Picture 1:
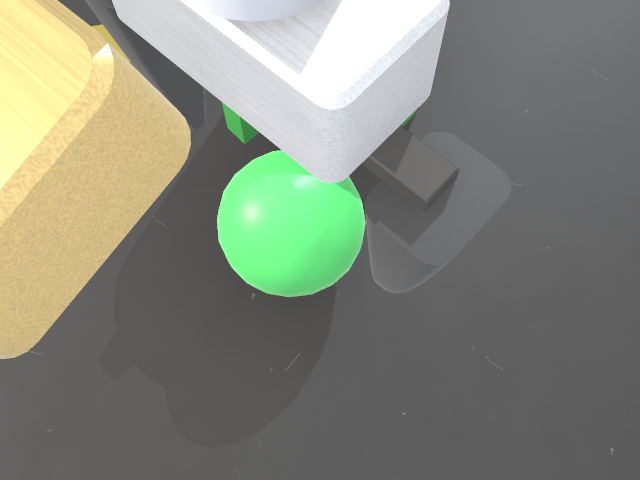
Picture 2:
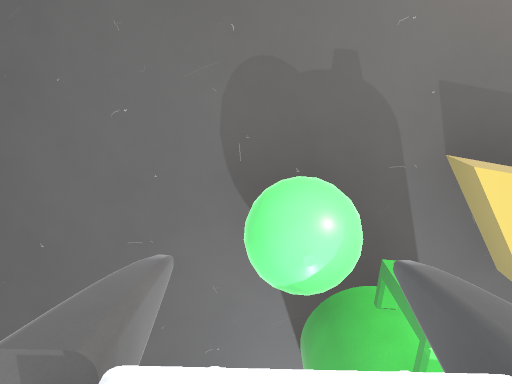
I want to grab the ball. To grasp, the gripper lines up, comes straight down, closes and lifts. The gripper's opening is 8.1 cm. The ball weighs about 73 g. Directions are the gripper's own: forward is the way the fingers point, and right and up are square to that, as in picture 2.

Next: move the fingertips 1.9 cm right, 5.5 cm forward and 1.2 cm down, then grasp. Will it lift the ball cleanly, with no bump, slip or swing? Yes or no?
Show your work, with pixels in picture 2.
Open fingertips: (233, 236) and (393, 239)
Their height above the table: 3.8 cm
Way in: clear.
The fingers overlap it by 2.3 cm from their tips.
Width at the pads: 5.9 cm
Once gripped, the pads press on it about 10° from head-on.
Weight: about 73 g
Center of mass: (302, 235), 0.2 cm horizontally from the middle of where it's gripped
The pads can hold that.
Answer: Yes
